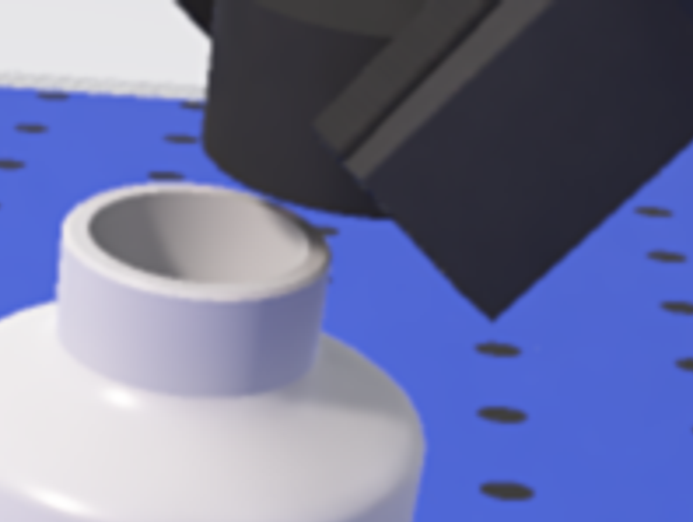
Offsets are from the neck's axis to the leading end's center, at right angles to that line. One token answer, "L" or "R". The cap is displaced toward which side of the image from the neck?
R
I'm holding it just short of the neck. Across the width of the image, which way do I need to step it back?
To the left.
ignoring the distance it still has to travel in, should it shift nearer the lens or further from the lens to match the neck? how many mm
nearer the lens, 8.5 mm
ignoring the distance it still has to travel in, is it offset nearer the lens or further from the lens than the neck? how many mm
further from the lens, 8.5 mm
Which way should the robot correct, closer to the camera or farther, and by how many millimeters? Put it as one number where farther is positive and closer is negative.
-8.5 mm
